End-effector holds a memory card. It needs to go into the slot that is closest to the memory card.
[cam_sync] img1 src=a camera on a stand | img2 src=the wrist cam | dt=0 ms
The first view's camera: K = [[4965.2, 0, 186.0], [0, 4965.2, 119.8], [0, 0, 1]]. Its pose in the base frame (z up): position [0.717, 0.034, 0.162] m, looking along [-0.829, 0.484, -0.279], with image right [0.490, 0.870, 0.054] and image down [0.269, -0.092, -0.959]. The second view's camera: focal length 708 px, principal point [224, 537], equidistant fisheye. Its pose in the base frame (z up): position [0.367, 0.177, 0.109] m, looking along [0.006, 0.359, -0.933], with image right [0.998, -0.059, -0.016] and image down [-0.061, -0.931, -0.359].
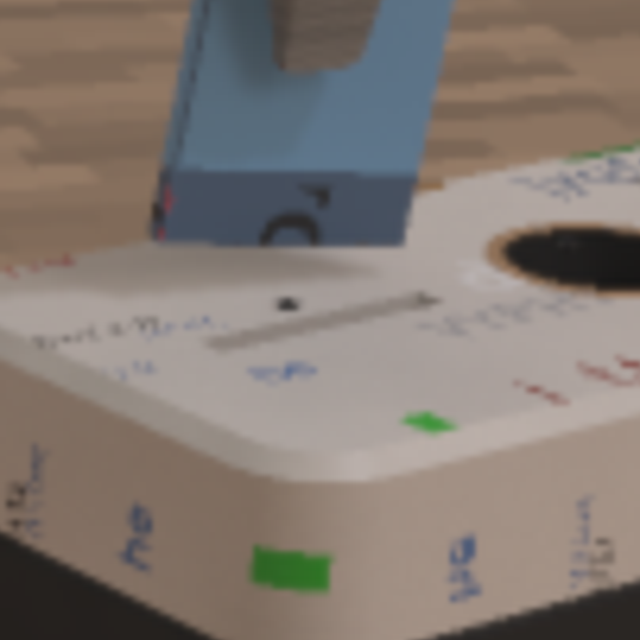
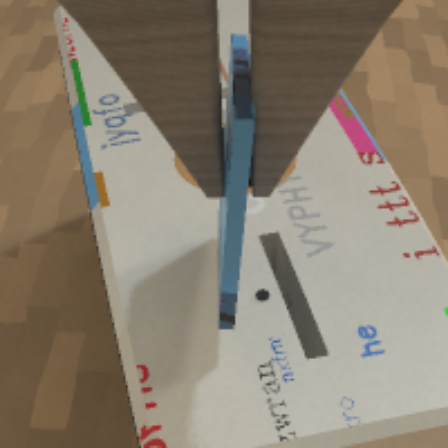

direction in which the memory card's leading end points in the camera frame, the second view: [-0.06, 0.45, 0.89]
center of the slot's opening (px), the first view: [322, 321]
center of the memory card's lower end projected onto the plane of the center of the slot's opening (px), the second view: [225, 289]
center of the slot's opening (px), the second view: [291, 290]

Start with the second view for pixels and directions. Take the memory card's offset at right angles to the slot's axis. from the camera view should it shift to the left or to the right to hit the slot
to the right

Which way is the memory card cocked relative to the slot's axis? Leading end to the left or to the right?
left

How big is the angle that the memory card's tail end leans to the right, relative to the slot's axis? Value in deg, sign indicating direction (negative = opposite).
3.8
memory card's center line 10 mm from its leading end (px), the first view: [298, 133]
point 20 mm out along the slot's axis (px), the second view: [301, 190]
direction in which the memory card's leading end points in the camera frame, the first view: [-0.18, 0.94, 0.29]
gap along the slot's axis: 3.9 mm

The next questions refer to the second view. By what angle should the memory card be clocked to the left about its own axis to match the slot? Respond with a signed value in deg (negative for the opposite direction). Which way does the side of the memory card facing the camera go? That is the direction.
-13.7

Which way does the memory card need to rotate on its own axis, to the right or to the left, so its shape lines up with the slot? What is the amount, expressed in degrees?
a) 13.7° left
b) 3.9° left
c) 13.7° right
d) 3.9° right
c

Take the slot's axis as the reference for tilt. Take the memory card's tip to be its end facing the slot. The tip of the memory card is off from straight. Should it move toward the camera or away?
away

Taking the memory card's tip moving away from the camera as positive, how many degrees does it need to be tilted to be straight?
6.2°
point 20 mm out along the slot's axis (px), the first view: [337, 94]
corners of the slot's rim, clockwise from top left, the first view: [195, 341], [419, 292], [445, 302], [221, 352]
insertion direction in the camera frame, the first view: [-0.05, 0.96, 0.28]
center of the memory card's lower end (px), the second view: [225, 271]
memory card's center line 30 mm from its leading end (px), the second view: [240, 85]
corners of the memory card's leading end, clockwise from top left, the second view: [218, 221], [231, 221], [234, 330], [218, 330]
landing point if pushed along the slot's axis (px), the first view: [273, 286]
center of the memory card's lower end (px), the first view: [276, 242]

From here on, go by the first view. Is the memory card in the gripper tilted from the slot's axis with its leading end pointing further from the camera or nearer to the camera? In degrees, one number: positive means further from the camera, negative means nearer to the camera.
0.8
